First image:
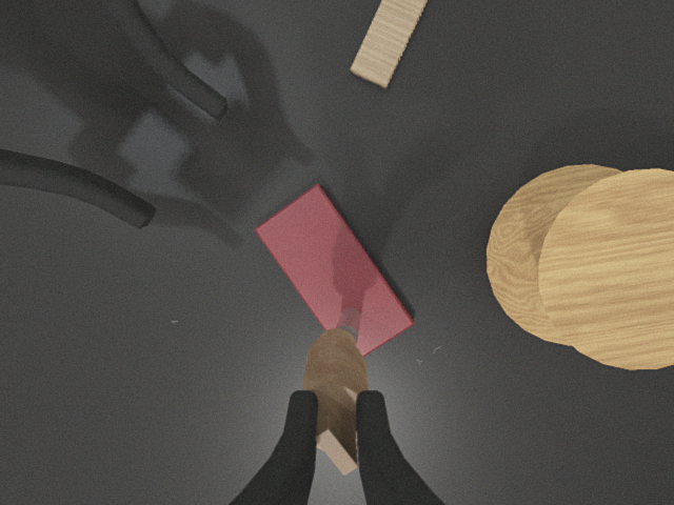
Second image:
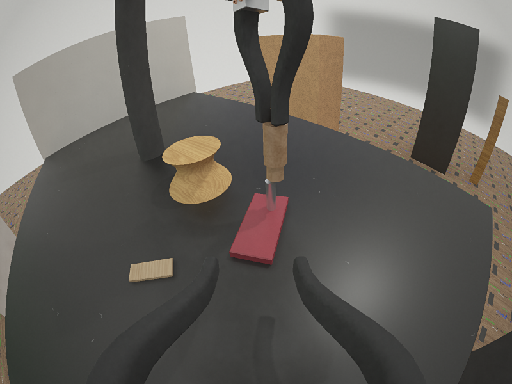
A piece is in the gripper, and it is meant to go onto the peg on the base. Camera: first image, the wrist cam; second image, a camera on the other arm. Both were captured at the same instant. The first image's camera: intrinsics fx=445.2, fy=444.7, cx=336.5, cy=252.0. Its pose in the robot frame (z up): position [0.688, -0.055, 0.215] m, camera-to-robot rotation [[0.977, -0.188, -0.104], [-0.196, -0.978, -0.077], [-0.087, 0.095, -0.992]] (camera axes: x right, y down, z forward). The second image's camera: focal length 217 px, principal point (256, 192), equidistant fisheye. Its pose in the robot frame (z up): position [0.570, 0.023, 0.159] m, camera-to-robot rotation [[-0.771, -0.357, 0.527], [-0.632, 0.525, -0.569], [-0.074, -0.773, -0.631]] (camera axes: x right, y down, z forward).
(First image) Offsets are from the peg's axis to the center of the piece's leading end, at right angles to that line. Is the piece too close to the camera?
No.

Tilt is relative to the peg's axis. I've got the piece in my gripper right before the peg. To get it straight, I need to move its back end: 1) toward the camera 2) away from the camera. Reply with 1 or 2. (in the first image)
1

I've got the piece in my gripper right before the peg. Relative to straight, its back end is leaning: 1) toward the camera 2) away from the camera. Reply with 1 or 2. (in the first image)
2
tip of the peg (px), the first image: (345, 337)
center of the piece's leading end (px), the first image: (336, 346)
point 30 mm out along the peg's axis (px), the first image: (339, 363)
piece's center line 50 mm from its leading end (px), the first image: (336, 421)
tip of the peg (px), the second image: (270, 180)
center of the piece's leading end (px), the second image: (275, 178)
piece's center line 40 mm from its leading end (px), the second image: (275, 134)
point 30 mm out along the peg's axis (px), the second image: (269, 151)
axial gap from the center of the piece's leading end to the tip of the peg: 3.2 mm
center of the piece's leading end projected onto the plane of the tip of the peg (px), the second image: (275, 181)
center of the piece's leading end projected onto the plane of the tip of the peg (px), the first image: (337, 344)

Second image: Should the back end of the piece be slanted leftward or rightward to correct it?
It should be slanted leftward.

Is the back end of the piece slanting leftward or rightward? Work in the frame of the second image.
It slants rightward.

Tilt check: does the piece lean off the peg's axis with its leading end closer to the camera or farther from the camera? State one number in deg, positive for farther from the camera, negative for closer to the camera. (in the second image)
-8

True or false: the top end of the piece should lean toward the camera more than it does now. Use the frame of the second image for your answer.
True
